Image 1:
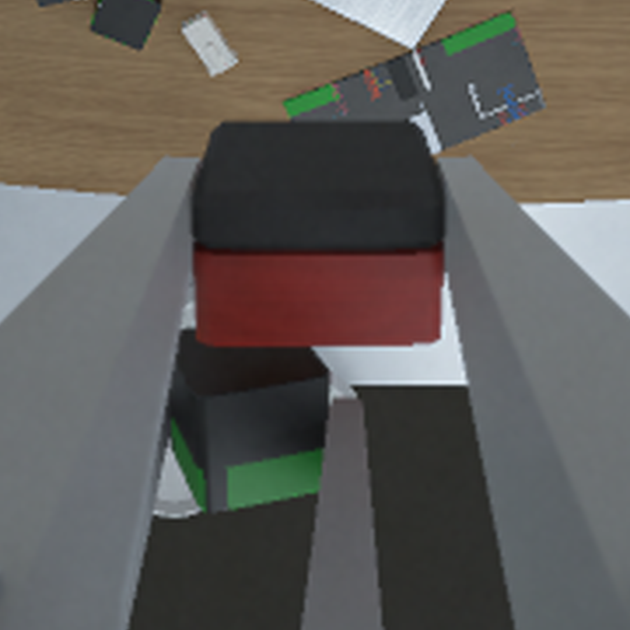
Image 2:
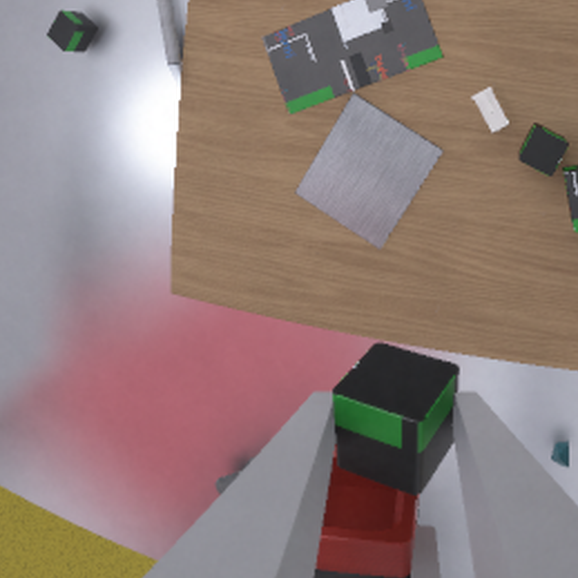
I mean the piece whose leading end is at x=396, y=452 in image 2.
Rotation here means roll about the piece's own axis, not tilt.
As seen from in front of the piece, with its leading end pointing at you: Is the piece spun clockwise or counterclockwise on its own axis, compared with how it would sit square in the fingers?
counterclockwise
